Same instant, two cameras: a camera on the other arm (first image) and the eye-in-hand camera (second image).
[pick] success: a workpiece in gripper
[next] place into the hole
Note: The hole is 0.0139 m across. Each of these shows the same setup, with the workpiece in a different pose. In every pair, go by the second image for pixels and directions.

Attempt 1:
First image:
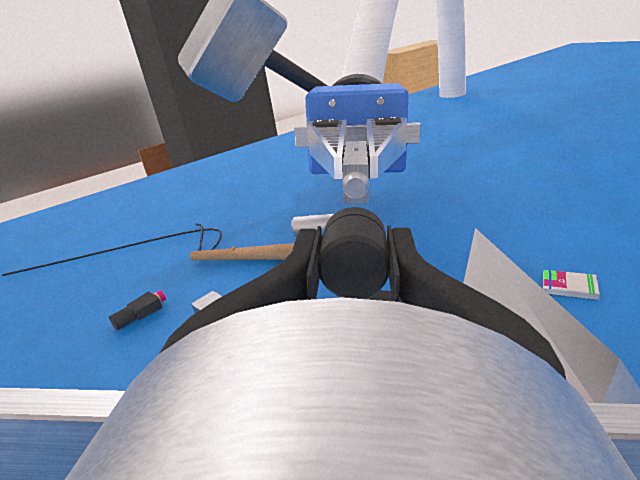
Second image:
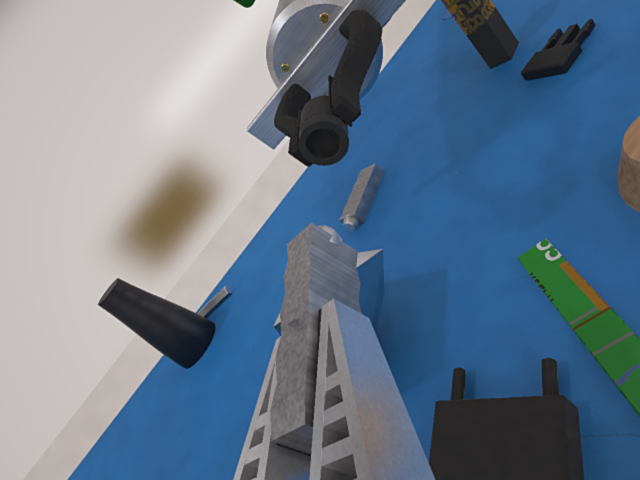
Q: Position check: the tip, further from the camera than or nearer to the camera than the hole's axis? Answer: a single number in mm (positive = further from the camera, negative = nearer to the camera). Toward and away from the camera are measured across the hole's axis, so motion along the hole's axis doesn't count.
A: 0.0
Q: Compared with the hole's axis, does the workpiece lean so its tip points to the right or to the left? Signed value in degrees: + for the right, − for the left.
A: 0.0
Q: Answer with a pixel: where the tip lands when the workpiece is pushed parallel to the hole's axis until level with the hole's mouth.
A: (323, 144)
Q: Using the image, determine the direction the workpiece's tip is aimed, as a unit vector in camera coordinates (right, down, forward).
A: [0.02, -0.69, 0.73]
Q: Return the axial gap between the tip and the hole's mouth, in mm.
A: 54.8 mm

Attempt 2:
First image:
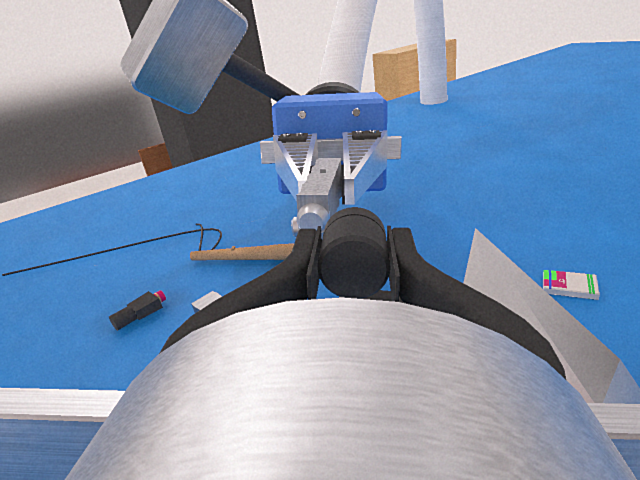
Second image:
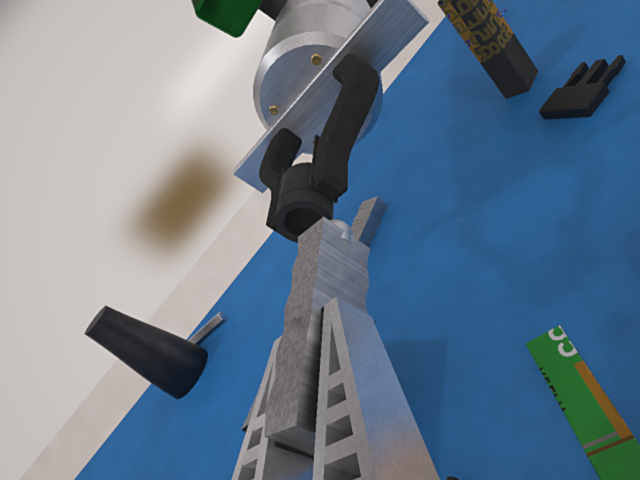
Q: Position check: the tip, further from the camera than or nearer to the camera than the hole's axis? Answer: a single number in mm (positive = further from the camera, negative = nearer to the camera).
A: -12.1
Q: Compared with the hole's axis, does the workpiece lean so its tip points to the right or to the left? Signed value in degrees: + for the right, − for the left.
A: 2.8
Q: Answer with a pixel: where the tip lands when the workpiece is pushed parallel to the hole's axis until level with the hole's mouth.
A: (336, 199)
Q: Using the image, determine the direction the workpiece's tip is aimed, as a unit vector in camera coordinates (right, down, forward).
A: [0.11, -0.72, 0.69]
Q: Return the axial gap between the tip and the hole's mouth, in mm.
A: 14.9 mm

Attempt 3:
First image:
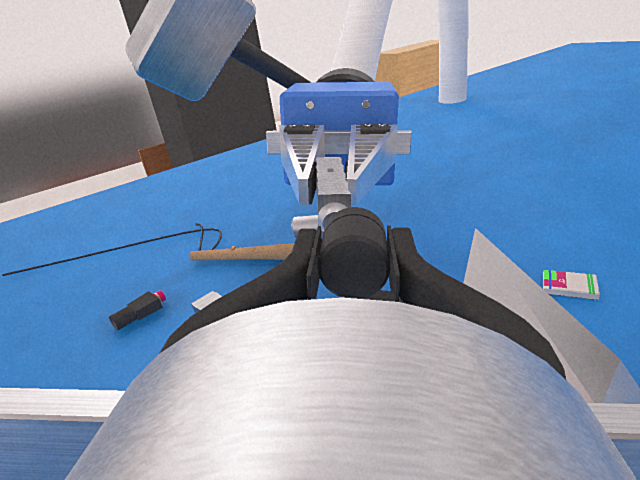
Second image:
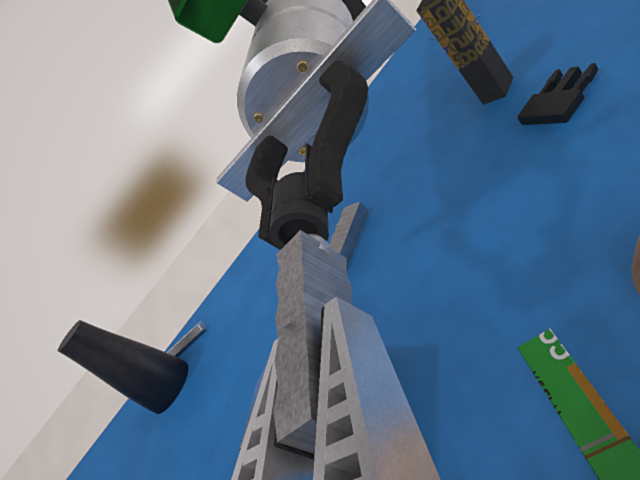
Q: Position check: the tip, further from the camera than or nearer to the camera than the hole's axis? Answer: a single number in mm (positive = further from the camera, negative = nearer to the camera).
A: -5.6
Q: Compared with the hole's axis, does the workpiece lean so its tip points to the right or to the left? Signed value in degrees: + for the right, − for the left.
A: -3.0
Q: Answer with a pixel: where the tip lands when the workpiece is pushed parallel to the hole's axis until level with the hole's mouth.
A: (311, 223)
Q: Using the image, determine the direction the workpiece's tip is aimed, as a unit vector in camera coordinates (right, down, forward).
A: [-0.06, -0.63, 0.77]
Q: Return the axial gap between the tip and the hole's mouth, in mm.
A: 10.4 mm

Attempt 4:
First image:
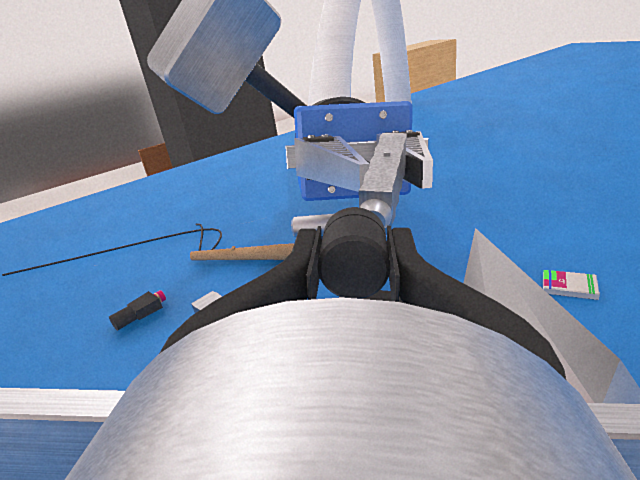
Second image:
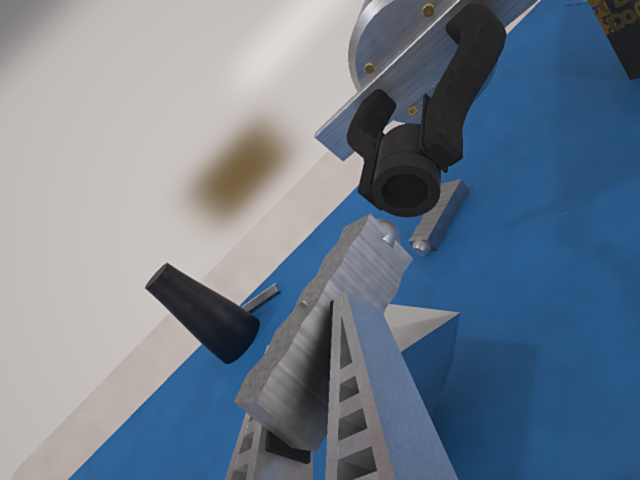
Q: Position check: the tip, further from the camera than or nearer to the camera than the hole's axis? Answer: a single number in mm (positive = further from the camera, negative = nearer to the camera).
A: 4.6
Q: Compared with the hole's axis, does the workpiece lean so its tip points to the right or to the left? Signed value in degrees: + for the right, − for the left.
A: 15.5
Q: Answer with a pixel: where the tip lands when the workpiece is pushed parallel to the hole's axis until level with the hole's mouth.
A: (389, 202)
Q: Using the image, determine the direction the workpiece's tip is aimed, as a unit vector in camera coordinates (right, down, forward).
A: [0.47, -0.67, 0.58]
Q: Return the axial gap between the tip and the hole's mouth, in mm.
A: 12.6 mm
